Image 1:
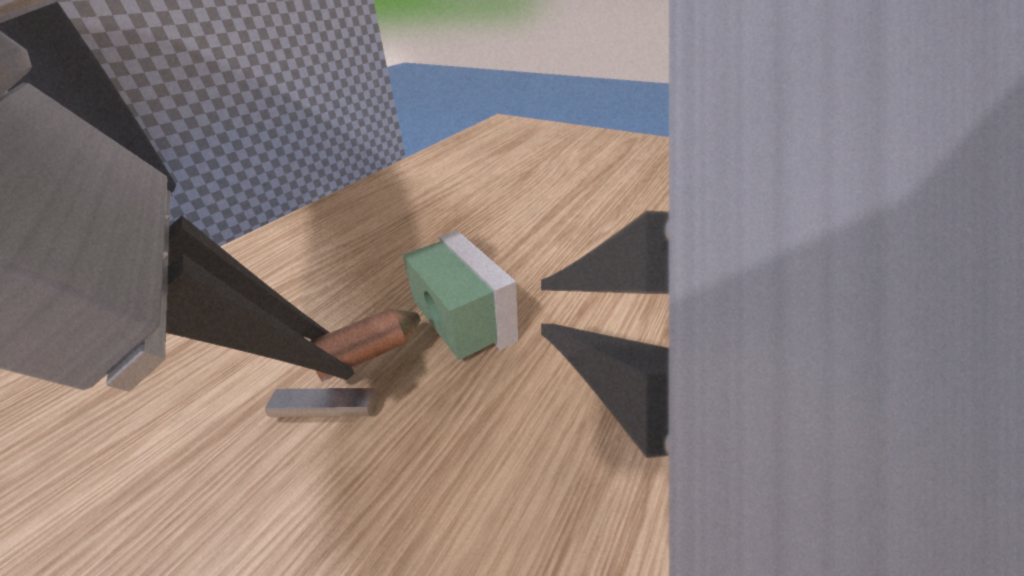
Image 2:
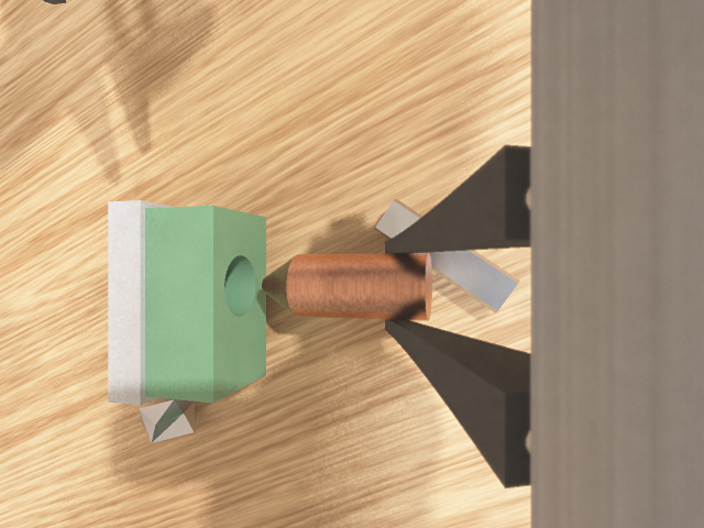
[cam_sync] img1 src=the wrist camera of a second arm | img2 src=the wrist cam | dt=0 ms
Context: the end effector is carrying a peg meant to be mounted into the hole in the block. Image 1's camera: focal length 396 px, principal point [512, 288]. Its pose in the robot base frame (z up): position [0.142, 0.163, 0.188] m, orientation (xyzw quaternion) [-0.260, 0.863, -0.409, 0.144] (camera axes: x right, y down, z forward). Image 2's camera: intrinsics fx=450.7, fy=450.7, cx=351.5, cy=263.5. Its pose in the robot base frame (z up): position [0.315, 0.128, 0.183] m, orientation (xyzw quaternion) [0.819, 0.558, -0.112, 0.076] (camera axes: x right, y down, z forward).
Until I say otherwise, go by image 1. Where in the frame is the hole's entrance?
[432, 308]
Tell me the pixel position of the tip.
[418, 316]
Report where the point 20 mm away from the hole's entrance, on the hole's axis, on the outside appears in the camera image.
[401, 321]
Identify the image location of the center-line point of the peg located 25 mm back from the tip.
[378, 334]
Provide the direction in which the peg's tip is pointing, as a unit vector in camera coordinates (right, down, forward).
[0.83, -0.37, 0.42]
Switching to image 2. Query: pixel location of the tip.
[265, 284]
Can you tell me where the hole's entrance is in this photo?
[240, 285]
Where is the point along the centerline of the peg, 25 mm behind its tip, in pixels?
[327, 285]
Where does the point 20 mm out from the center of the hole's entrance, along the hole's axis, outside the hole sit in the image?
[289, 286]
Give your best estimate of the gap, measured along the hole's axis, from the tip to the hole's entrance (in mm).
9.6
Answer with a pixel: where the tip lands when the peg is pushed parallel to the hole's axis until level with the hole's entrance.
[242, 284]
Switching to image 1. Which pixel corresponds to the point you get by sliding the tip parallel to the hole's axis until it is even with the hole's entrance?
[433, 310]
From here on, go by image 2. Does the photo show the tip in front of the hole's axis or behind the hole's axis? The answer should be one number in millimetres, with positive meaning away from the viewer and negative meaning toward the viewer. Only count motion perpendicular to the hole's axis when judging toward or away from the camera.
+1.2
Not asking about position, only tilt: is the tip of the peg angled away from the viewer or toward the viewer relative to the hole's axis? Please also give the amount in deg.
0°
